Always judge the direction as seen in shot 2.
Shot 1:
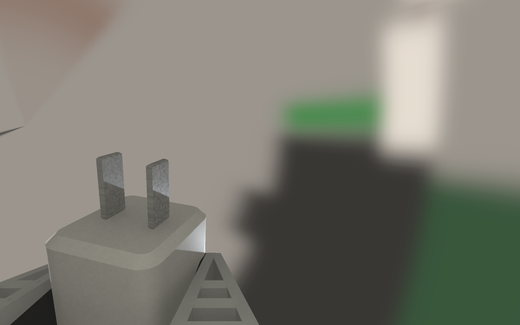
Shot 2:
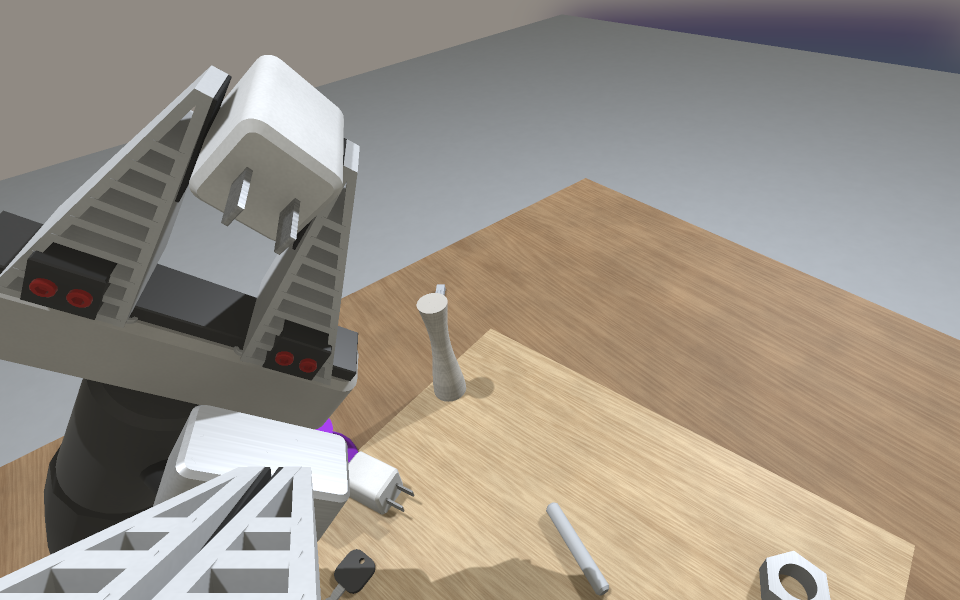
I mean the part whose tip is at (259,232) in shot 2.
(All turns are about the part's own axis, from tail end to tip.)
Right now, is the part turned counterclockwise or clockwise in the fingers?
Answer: Clockwise
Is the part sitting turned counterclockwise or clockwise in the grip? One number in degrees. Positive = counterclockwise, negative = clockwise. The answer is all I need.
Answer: -14
